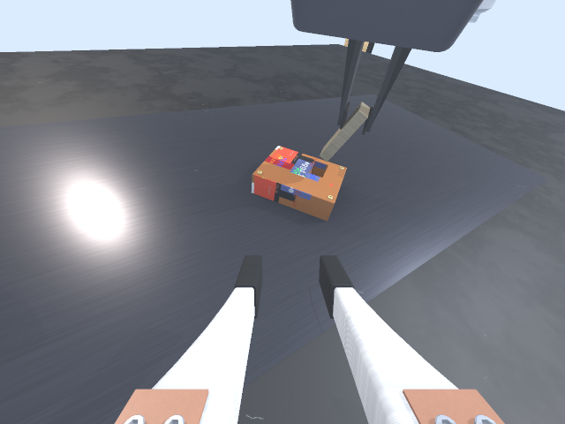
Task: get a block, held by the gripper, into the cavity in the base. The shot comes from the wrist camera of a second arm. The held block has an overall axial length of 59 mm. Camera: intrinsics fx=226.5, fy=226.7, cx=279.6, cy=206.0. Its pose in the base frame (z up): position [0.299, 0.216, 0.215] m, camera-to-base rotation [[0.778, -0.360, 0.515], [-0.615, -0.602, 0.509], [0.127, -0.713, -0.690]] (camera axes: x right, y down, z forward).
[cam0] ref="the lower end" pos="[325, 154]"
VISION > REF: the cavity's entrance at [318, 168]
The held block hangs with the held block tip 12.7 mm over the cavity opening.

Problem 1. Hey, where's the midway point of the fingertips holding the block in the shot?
[353, 127]

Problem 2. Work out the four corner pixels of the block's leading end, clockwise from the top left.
[324, 147], [330, 152], [326, 161], [319, 156]

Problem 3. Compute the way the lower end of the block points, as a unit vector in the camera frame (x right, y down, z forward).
[-0.44, 0.50, 0.74]

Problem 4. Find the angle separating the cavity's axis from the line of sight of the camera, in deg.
58°

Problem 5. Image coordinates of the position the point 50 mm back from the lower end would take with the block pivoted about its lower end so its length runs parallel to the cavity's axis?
[339, 107]

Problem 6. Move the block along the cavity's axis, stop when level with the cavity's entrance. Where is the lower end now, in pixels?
[322, 164]

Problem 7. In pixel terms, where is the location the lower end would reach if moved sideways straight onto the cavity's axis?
[321, 158]

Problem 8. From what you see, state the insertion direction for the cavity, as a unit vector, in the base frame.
[0.00, 0.00, -1.00]

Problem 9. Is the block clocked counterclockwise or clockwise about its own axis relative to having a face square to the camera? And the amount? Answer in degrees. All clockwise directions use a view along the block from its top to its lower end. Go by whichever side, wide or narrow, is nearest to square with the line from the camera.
counterclockwise, 9°

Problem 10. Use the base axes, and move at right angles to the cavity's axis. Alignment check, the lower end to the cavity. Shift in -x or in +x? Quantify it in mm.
-x, 10 mm

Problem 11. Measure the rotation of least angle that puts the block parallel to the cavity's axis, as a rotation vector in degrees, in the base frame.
[-20, -9, 0]

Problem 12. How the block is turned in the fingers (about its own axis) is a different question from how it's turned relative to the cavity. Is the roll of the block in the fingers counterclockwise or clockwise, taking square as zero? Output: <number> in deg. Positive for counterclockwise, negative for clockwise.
0

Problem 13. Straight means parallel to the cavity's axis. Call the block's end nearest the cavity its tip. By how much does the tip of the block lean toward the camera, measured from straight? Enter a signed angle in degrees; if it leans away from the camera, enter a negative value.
-5°

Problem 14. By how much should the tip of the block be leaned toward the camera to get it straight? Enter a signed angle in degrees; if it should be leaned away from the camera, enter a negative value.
5°

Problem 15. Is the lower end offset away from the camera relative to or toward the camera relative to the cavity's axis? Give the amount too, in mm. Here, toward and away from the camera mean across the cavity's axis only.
away, 11 mm

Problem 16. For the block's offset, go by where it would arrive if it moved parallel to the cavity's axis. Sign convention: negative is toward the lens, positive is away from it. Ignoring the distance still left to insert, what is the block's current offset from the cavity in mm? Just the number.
11

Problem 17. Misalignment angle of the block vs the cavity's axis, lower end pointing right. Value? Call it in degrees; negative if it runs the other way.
-22

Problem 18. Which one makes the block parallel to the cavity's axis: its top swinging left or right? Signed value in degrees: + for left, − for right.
22
